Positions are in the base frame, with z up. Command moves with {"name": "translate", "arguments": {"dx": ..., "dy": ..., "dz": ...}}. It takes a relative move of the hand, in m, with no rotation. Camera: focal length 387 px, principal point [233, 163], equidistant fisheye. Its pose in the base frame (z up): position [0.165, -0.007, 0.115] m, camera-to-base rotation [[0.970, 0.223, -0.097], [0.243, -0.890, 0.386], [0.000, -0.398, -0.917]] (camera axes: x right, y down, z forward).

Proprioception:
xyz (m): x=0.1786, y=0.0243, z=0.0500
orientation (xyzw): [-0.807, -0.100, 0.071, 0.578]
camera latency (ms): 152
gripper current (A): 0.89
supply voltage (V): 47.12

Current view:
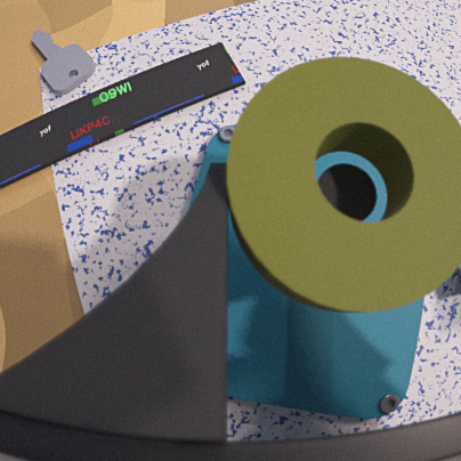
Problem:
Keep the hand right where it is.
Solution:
{"name": "translate", "arguments": {"dx": 0.0000, "dy": 0.0000, "dz": 0.0000}}
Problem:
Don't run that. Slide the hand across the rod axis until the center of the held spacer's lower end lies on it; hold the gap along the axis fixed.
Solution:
{"name": "translate", "arguments": {"dx": 0.0010, "dy": 0.0013, "dz": 0.0000}}
